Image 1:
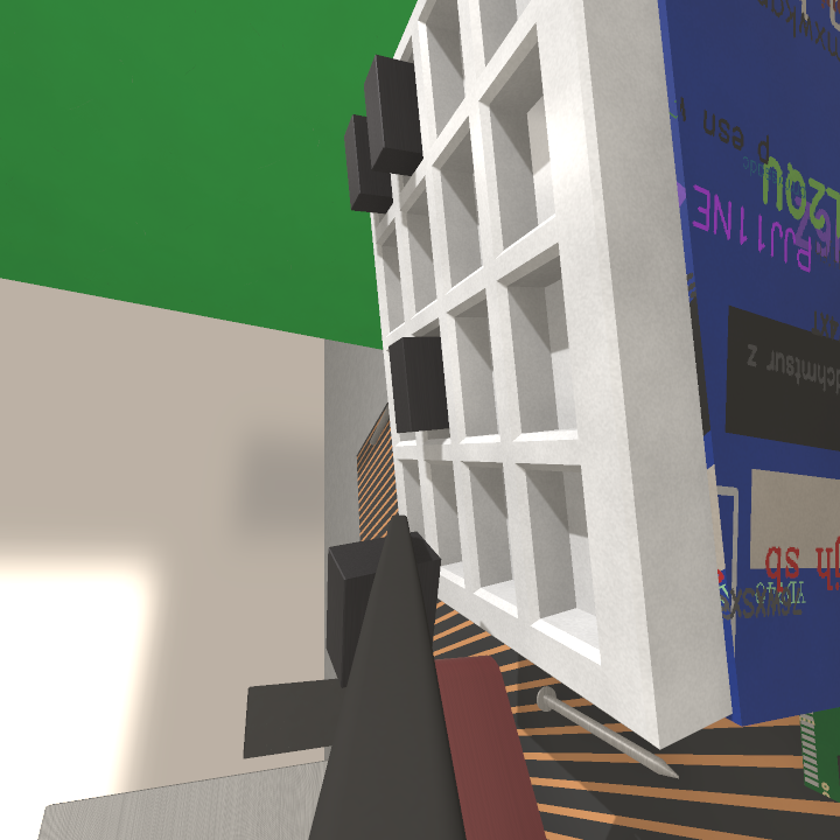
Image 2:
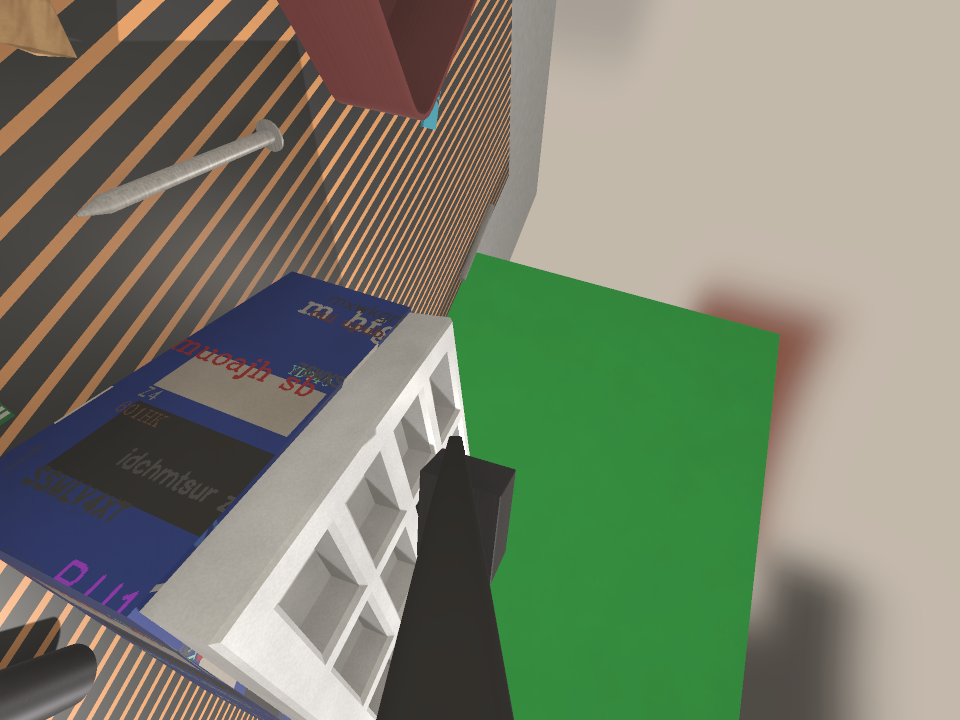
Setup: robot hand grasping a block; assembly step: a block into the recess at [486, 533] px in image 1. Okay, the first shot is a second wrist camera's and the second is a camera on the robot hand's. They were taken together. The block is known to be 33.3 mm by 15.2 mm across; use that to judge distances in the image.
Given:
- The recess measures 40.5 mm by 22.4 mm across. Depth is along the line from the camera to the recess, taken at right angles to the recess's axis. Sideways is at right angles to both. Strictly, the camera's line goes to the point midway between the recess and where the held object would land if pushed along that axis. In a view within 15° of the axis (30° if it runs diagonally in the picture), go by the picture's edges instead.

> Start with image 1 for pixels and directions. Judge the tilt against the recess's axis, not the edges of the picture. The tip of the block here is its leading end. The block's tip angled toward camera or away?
away
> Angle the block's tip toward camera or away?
toward
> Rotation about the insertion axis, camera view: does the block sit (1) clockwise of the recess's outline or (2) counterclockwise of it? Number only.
1
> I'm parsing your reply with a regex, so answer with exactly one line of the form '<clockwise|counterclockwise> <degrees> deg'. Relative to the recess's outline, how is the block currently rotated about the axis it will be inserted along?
clockwise 21 deg
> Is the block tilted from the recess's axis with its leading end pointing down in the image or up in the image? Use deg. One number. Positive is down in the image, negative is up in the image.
0
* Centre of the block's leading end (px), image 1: (424, 594)
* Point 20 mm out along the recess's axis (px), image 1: (427, 544)
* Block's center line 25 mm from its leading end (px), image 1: (340, 615)
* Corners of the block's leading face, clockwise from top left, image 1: (417, 531), (442, 558), (431, 659), (409, 625)
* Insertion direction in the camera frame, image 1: [0.91, -0.08, 0.40]
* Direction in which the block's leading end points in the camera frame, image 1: [0.89, -0.06, 0.45]
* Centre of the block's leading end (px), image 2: (429, 500)
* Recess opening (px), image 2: (380, 507)
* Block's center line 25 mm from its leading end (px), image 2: (498, 524)
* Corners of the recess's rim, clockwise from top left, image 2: (384, 449), (404, 511), (377, 562), (349, 501)
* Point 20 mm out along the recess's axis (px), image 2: (428, 521)
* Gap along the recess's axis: 22.5 mm
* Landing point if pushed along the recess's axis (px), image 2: (372, 485)
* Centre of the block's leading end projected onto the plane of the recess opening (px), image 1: (491, 578)
